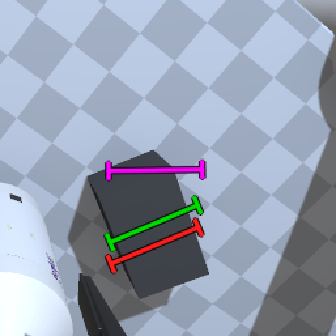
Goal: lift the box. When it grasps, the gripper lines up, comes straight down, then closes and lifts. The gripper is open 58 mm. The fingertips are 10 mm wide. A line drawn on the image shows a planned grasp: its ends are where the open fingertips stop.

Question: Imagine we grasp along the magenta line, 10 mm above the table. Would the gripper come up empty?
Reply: Yes.
